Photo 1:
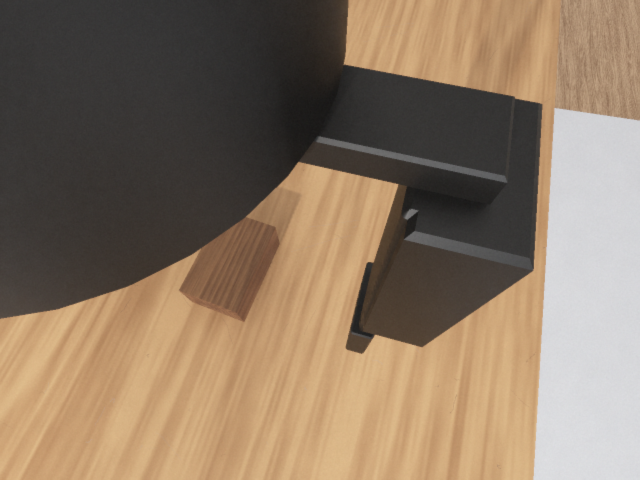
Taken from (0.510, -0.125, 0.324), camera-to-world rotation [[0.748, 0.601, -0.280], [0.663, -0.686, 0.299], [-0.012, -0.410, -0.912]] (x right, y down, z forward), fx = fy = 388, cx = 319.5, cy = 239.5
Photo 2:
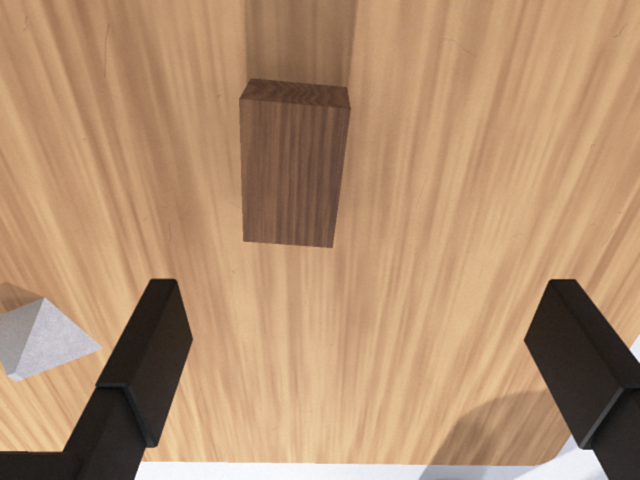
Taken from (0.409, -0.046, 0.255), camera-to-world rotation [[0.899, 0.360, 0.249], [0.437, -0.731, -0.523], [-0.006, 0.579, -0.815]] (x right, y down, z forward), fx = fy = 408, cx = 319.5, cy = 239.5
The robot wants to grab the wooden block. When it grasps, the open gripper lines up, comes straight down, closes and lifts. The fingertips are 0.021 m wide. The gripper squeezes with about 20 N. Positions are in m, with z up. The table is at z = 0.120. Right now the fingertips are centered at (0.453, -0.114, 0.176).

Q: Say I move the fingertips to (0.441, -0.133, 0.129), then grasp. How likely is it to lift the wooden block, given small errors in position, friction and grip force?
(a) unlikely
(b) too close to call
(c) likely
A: b

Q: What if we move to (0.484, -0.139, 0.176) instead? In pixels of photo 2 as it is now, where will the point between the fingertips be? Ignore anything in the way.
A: (405, 390)

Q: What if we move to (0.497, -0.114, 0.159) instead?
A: (469, 315)

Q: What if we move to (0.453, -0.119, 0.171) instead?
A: (350, 310)

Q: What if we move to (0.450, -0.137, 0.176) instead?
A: (311, 356)
